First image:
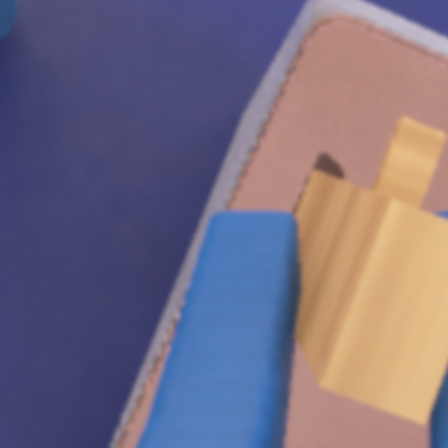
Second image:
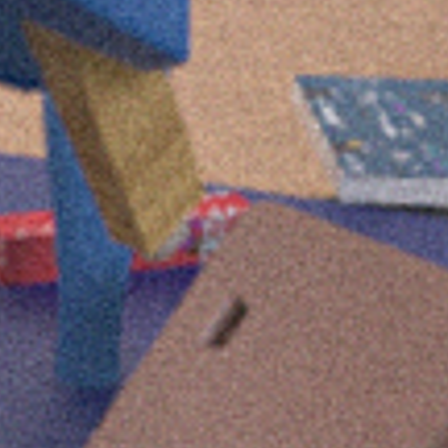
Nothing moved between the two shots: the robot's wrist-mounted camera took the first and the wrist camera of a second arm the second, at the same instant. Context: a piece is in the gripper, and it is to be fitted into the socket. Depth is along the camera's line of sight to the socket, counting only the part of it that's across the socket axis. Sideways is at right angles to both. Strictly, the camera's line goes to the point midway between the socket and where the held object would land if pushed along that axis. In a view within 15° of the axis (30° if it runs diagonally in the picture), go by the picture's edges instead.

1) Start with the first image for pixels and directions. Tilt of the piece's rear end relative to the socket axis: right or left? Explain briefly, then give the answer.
Tip at [317, 234]
50 mm back along its center line: [363, 272]
If it were straight, that would be at [320, 388]
The difference has a component of 45.0 px right
At about 9.13 px/mm, that's 45.0 / 9.13 = 4.9 mm
Its rear end leans asin(4.9 / 50) = 6° that way, so its tip points left
Answer: Right
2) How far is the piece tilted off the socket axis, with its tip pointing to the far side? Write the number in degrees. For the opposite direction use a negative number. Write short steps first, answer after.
Tip at [317, 234]
50 mm back along its center line: [363, 272]
If it were straight, that would be at [320, 388]
The difference has a component of 106.8 px to the near side
At about 8.53 px/mm, that's 106.8 / 8.53 = 12.5 mm
Its rear end leans asin(12.5 / 50) = 14° that way, so its tip points to the far side
Answer: +14
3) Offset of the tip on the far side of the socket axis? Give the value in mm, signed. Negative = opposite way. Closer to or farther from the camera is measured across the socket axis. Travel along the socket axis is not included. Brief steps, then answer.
The first image: tip at [317, 234], socket at [319, 192]
The second image: tip at [169, 244], socket at [226, 324]
Let g be the gap along the axis, d the offset away from the first image's camera, and s the offset to the right in the first image
s ≈ -0.4 mm
In the first image it looks 6.1 mm out along the axis: 0.31 g + 0.95 d = 6.1
In the second image it looks 18.3 mm out along the axis: 0.57 g - 0.58 d - 0.58 s = 18.3
Solving: g = 28.7 mm, d = -2.9 mm
Answer: -2.9
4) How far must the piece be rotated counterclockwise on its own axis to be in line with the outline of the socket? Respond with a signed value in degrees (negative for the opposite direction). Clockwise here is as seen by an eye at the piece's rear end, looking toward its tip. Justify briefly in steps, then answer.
Across its tip, its midline runs from [304, 268] to [330, 199]
Matched to the socket, that would run from [303, 267] to [332, 200]
So it's rolled about 2° counterclockwise
Answer: -2
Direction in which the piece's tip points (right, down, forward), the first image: [-0.17, 0.05, 0.98]
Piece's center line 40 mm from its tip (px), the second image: [108, 82]
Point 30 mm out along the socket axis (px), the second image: [166, 254]
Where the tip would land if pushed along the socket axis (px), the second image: [226, 311]
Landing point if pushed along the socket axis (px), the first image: [316, 176]
